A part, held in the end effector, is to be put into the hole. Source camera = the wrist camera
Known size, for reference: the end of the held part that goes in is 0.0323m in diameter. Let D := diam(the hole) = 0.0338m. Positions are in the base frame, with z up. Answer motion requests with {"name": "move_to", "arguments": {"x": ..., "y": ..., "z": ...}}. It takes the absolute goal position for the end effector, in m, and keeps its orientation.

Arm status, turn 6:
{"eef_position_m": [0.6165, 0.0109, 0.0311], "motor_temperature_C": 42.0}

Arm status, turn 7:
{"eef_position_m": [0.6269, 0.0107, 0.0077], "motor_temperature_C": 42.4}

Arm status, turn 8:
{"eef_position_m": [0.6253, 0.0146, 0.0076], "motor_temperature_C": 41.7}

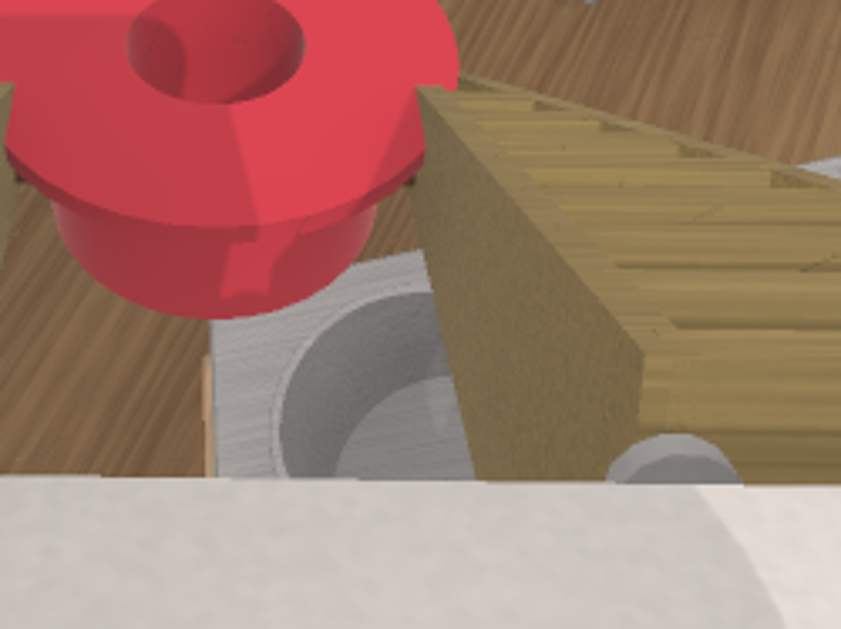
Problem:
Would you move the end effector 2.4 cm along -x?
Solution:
{"name": "move_to", "arguments": {"x": 0.6013, "y": 0.0146, "z": 0.0076}}
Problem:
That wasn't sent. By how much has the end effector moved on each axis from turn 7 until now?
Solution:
[-0.0016, 0.0039, -0.0001]
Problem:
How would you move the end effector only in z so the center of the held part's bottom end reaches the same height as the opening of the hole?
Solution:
{"name": "move_to", "arguments": {"x": 0.6253, "y": 0.0146, "z": -0.0423}}
